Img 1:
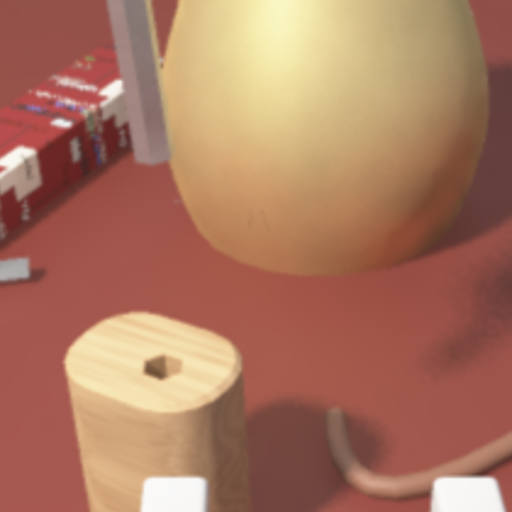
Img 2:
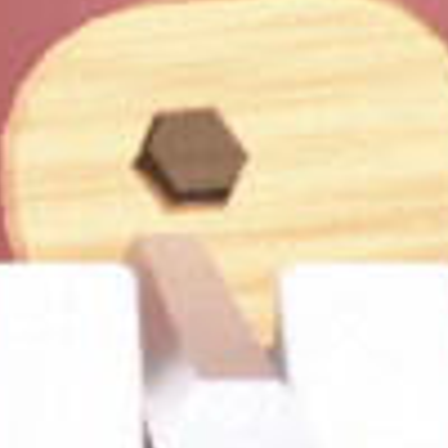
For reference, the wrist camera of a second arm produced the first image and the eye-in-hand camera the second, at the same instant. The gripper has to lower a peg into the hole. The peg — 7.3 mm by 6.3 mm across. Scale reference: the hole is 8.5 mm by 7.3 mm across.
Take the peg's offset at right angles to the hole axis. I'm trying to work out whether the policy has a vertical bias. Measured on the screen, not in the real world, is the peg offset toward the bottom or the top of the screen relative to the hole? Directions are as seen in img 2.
Bottom

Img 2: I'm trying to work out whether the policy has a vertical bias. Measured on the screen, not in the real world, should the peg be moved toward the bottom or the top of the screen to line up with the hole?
Top

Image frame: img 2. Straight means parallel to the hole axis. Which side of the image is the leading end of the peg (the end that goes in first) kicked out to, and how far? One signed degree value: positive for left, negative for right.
6°

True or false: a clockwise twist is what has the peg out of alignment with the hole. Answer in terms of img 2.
True

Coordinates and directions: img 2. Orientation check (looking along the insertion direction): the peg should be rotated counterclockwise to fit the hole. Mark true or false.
True
